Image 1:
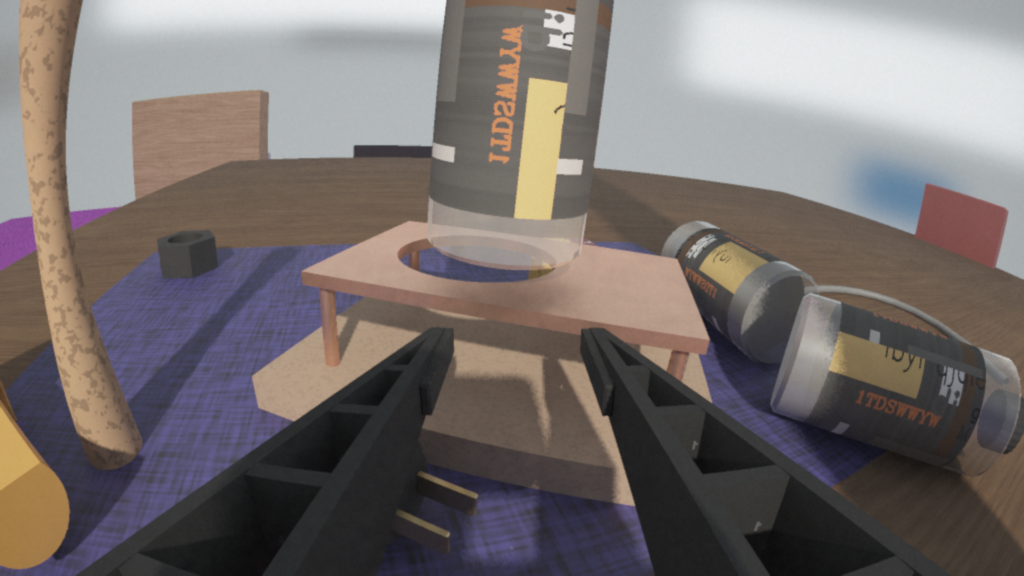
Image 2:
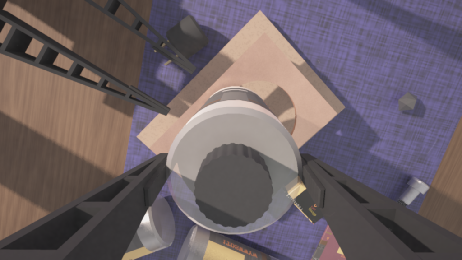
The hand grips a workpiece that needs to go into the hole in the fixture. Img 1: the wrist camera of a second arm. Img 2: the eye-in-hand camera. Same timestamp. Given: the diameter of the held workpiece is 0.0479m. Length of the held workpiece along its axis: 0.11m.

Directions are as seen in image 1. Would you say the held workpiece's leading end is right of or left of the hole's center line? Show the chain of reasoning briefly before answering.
Leading end at [503, 245], hole at [477, 255]
Gap along the axis ≈ 8.2 mm
Pushed straight in, it lands at [501, 270]
Its miss has a component of 25.5 px right
Scale that way ≈ 3.01 px/mm
Offset = 25.5 / 3.01 = 8.5 mm
=> right
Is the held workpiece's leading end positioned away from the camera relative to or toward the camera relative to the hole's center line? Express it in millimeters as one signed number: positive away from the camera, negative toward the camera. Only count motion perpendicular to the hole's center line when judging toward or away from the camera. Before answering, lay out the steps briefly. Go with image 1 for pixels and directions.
Image 1: leading end at [503, 245], hole at [477, 255]
Image 2: leading end at [235, 120], hole at [258, 119]
Let g be the gap along the axis, d the offset away from image 1's camera, and s the offset to the right in image 1
s ≈ 8.5 mm
In image 1 it looks 3.5 mm out along the axis: 0.96 g + 0.28 d - 0.01 s = 3.5
In image 2 it looks -7.4 mm out along the axis: 0.22 g + 0.87 d + 0.45 s = -7.4
Solving: g = 8.1 mm, d = -14.9 mm
=> -14.9
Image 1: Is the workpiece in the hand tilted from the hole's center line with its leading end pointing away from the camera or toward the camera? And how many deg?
away, 2 deg
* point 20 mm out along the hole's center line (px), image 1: [481, 198]
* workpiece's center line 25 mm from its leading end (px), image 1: [512, 165]
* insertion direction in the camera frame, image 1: [-0.08, 0.94, 0.34]
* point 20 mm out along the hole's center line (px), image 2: [262, 124]
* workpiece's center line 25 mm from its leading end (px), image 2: [235, 128]
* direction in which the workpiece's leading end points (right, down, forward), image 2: [0.02, -0.23, 0.97]
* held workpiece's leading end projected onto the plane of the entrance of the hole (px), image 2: [234, 118]
